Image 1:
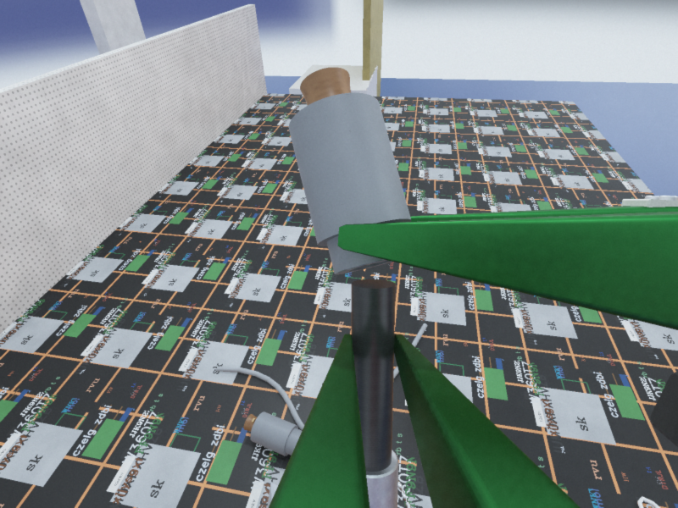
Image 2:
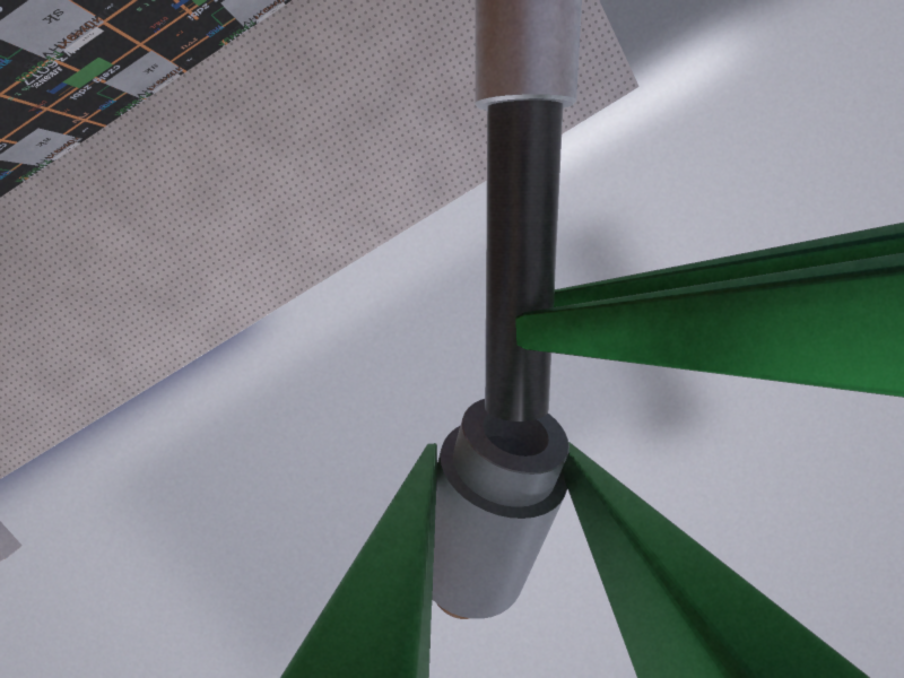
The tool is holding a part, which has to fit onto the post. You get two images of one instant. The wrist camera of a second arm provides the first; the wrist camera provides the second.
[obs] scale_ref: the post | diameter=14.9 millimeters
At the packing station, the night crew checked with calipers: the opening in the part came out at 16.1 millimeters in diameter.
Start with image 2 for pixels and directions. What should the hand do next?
Swing the part's rear end 13° to the right and 15° toward the viewer, pivoting on its leading end. Then slide it straight on.
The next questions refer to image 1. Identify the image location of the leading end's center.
[372, 265]
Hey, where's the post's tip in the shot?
[373, 283]
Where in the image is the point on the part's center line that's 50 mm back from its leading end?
[336, 127]
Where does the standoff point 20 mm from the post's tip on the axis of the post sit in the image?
[374, 224]
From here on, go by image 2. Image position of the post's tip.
[516, 407]
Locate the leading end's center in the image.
[515, 431]
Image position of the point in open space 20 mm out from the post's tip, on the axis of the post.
[514, 482]
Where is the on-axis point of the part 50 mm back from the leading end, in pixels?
[472, 557]
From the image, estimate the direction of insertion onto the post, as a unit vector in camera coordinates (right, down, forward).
[-0.01, -0.96, -0.29]
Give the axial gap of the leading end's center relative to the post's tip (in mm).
6.3 mm
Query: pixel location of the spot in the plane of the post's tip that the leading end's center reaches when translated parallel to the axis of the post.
[516, 406]
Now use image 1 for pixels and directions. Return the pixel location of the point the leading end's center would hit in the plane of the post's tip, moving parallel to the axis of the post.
[372, 283]
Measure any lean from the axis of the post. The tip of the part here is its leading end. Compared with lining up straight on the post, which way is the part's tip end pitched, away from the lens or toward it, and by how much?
Toward the lens, 13°
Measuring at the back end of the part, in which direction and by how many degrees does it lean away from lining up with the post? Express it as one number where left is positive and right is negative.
+15°
